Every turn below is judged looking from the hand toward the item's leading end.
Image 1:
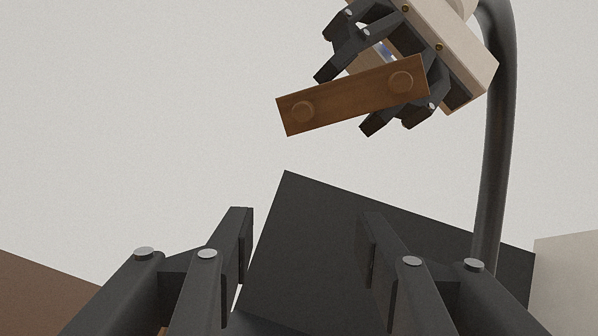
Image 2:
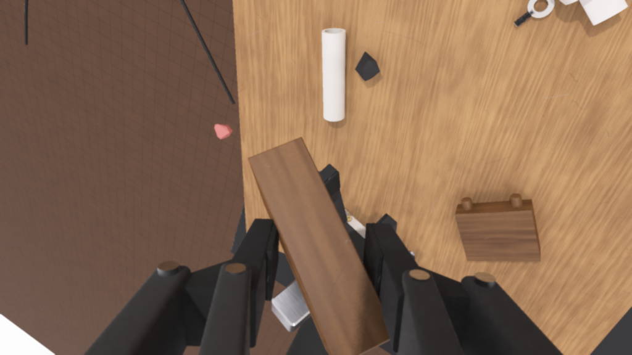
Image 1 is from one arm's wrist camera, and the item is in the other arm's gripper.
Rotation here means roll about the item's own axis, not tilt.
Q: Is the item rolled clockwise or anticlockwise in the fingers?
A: anticlockwise
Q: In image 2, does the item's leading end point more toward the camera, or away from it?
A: away
